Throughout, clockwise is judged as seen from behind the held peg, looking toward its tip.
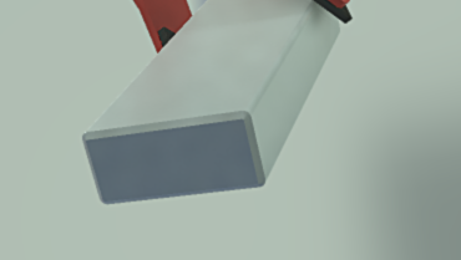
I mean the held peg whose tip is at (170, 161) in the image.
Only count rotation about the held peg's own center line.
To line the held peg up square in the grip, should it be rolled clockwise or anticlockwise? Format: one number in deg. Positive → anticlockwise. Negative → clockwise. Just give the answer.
-27
